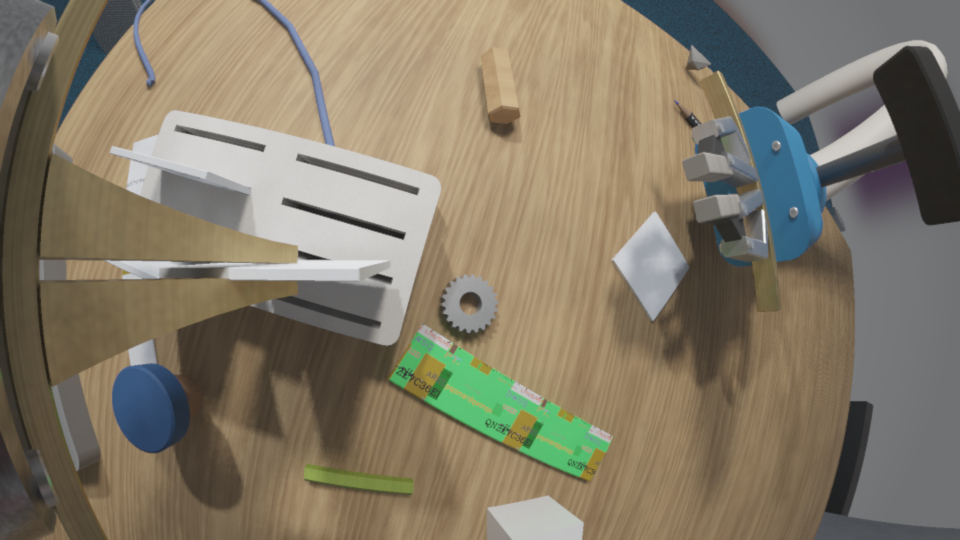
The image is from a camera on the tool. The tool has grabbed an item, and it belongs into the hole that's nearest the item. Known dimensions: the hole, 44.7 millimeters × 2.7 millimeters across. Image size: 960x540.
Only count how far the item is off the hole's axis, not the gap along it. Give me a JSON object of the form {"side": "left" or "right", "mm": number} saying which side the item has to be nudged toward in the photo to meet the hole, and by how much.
{"side": "right", "mm": 1.1}

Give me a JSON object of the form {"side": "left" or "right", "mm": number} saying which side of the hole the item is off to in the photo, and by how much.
{"side": "left", "mm": 1.1}

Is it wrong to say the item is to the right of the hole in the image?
Yes

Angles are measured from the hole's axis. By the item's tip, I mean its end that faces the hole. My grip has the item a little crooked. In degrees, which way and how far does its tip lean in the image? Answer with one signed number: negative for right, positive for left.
-5°

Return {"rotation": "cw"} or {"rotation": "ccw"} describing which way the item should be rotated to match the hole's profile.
{"rotation": "cw"}
